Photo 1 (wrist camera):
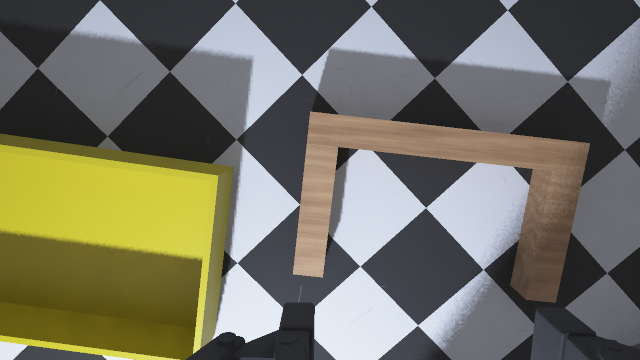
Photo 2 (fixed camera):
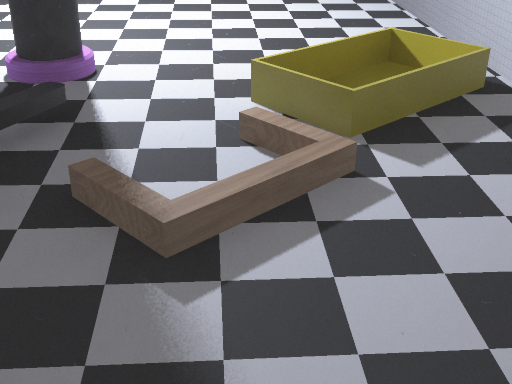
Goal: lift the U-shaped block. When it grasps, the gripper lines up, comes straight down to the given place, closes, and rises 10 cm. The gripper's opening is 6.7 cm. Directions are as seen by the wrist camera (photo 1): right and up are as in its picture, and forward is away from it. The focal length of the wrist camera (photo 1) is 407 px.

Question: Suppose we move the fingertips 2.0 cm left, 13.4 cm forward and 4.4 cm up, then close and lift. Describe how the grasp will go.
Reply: It's held firmly, and lifts cleanly.
